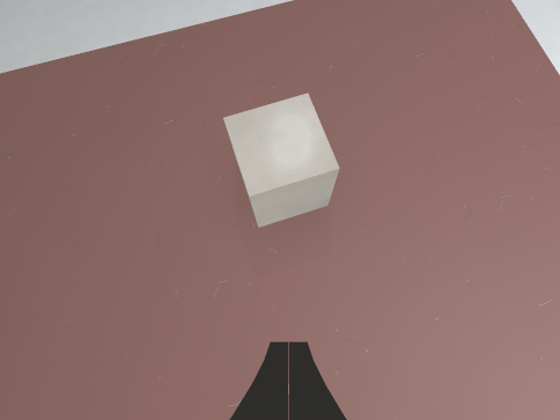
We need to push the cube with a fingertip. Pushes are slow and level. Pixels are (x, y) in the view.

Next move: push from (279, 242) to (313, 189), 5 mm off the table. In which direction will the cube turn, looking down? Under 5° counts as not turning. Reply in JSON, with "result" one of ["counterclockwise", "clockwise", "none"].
{"result": "counterclockwise"}
